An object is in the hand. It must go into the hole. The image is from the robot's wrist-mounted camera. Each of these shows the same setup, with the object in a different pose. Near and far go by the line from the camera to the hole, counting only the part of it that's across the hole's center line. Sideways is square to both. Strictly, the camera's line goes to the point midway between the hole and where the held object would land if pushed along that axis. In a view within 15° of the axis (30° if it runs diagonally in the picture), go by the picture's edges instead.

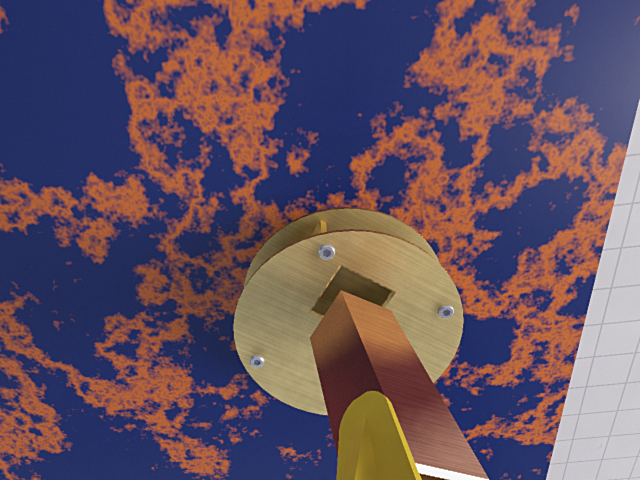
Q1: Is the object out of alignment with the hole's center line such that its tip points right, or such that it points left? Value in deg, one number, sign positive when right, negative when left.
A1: -9
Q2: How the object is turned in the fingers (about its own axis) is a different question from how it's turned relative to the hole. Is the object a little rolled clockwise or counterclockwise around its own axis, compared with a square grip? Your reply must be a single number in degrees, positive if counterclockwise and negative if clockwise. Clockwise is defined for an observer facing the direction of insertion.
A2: 17
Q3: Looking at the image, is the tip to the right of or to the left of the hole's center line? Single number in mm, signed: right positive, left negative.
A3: -2
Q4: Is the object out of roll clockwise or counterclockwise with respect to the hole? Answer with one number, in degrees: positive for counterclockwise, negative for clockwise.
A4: -1
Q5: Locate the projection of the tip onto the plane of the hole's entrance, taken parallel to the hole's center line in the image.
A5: (347,305)

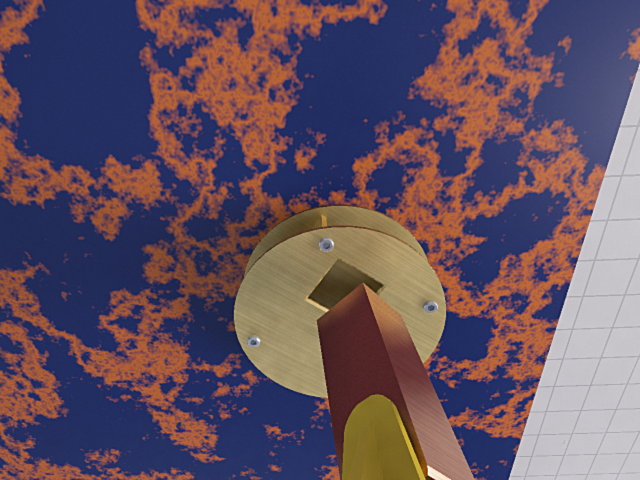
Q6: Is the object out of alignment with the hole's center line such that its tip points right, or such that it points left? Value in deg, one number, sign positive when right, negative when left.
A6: -5
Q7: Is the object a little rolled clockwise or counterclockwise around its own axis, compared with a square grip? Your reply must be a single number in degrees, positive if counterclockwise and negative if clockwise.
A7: 0
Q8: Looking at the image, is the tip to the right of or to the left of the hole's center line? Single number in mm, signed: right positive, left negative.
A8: 5
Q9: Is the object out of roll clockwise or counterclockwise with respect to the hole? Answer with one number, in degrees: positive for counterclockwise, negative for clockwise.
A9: -13
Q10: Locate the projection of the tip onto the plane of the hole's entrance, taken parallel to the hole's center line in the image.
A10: (353,283)

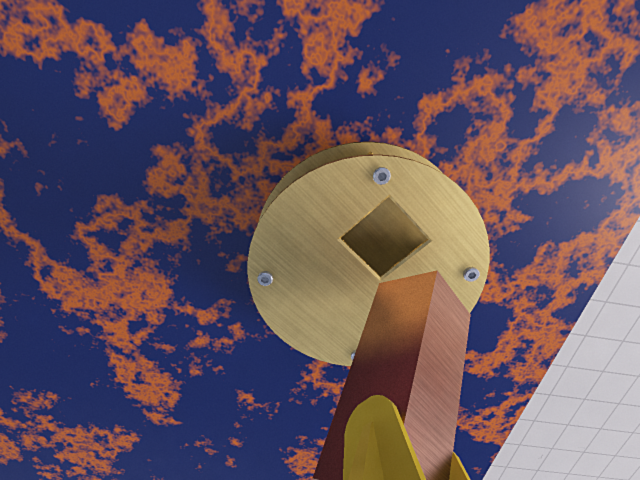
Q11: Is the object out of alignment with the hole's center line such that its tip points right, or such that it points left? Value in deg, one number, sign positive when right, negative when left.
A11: 29
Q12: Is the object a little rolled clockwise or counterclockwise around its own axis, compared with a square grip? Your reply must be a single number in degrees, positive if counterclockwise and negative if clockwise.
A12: -6
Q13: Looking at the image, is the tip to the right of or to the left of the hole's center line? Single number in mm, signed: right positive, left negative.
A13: 6
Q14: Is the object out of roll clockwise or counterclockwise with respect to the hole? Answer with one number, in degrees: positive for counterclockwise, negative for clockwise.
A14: -6
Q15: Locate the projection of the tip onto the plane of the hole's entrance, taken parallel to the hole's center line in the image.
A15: (411,268)

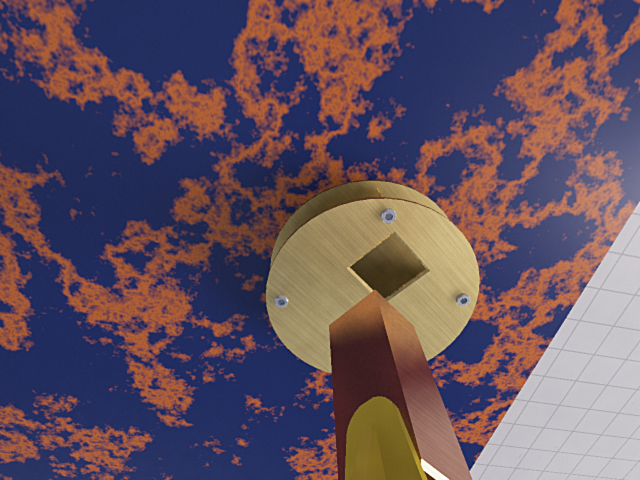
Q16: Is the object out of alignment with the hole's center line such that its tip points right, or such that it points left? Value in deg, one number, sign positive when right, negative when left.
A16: 1
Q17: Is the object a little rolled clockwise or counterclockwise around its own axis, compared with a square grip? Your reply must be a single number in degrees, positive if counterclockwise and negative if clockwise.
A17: 0
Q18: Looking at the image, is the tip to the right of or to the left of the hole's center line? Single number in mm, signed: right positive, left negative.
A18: -15
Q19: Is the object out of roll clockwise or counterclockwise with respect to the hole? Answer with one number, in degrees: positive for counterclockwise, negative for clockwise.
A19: 2
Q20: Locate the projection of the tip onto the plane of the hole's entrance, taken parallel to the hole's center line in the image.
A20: (361,286)

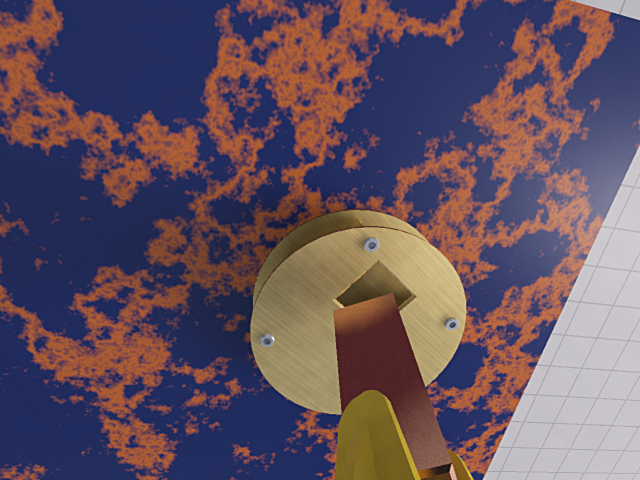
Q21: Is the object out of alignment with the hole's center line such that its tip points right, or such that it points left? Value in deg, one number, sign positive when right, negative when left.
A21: 7
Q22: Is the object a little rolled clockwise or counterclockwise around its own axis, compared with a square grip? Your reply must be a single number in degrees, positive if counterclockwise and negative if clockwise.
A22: -24
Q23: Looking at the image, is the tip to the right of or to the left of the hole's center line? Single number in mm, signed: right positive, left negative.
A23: -7
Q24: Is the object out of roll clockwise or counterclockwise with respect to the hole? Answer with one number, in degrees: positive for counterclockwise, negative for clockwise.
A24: -24
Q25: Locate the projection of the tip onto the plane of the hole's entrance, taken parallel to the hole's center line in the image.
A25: (360,300)

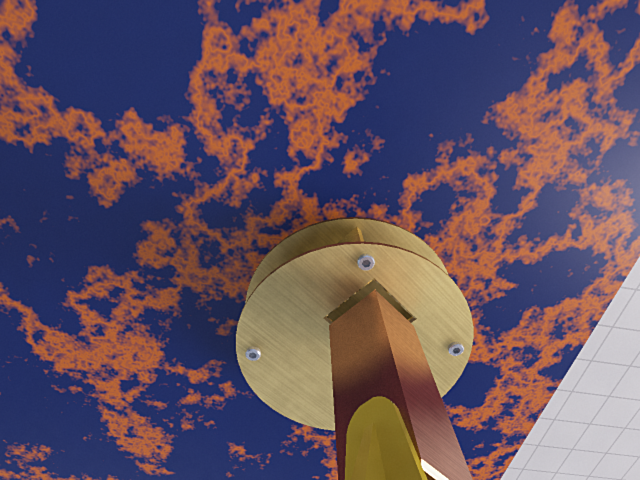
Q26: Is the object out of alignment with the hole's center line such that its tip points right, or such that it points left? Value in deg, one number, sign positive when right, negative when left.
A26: 0
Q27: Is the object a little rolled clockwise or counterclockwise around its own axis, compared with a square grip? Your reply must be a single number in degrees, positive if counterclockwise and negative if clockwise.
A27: 0
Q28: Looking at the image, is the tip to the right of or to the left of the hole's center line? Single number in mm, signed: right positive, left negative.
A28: 0
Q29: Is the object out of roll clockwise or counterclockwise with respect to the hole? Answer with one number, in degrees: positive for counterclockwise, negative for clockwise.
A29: 0
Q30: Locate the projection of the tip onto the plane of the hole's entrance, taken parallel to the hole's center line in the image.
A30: (369,318)
